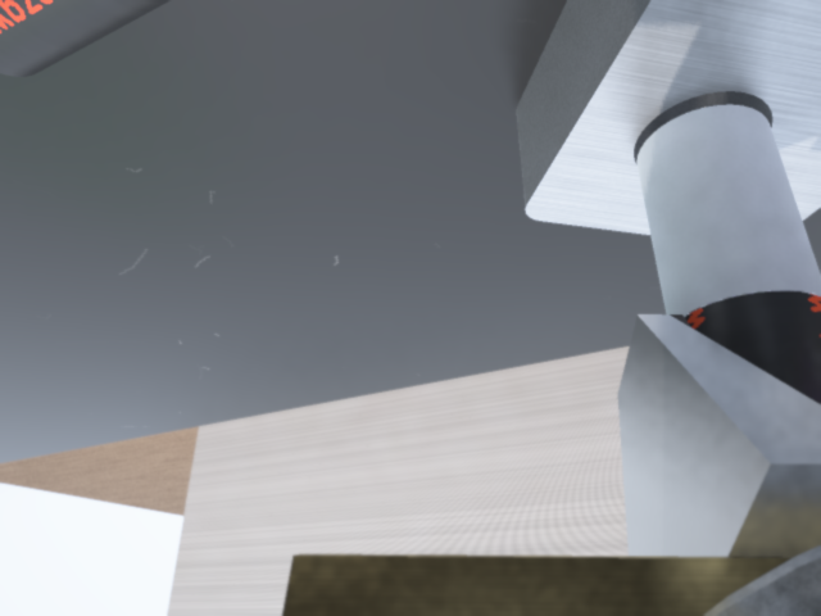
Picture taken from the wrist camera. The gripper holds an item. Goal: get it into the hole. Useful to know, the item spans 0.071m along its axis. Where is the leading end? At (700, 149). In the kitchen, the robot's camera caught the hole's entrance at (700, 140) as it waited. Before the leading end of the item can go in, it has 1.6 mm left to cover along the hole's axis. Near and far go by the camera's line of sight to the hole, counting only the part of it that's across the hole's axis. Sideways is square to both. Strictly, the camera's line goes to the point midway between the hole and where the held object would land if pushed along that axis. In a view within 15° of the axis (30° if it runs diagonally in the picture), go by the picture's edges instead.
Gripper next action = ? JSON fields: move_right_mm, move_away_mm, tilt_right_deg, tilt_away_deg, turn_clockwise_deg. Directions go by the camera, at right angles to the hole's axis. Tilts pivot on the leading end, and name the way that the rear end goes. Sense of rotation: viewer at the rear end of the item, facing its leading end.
{"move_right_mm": 0.3, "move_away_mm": -0.2, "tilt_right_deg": 0, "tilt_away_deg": 0, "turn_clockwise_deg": 0}
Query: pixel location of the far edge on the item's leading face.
(710, 182)
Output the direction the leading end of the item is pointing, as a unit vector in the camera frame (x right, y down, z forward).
[0.01, -0.89, 0.46]
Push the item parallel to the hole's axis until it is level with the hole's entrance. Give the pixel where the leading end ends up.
(699, 141)
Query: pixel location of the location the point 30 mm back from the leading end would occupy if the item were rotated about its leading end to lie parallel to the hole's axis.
(742, 304)
